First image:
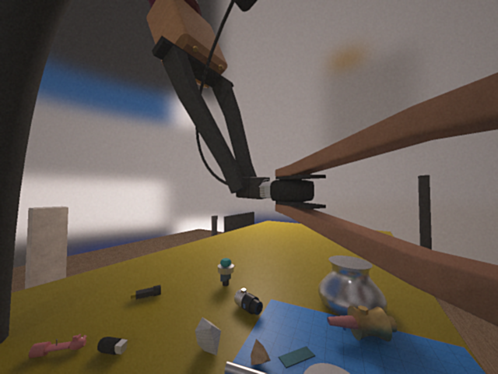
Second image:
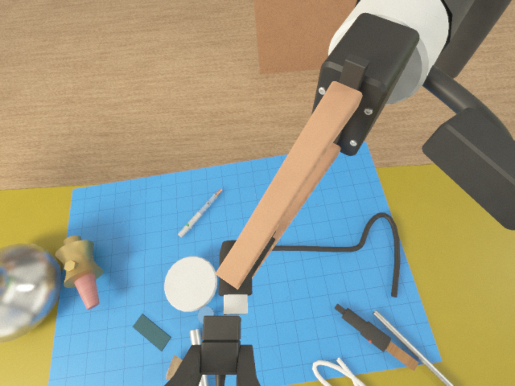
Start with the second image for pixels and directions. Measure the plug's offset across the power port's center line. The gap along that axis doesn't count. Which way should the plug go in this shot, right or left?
It should go left.
